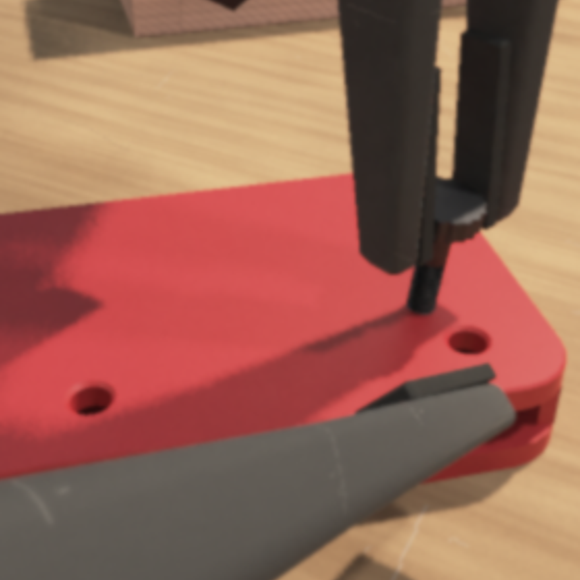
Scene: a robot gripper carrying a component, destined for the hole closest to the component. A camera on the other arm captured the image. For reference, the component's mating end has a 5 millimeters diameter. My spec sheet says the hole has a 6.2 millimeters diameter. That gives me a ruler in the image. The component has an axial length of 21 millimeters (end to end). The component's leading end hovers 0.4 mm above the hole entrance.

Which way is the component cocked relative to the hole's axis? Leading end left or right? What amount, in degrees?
left, 6°

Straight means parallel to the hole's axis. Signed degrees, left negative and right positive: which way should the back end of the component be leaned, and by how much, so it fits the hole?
-6°
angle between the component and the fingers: 10°
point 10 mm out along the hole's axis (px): [474, 286]
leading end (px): [420, 305]

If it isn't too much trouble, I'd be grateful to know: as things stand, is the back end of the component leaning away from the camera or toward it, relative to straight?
Toward

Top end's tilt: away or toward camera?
toward
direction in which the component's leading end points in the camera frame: [-0.10, 0.78, 0.61]
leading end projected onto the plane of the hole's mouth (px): [420, 307]
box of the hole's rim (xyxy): [447, 327, 488, 352]
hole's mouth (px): [467, 339]

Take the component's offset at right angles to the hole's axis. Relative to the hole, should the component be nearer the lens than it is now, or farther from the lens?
Nearer

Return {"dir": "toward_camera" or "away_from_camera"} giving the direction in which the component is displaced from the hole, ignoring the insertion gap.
{"dir": "away_from_camera"}
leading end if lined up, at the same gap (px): [468, 337]
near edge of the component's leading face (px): [418, 315]
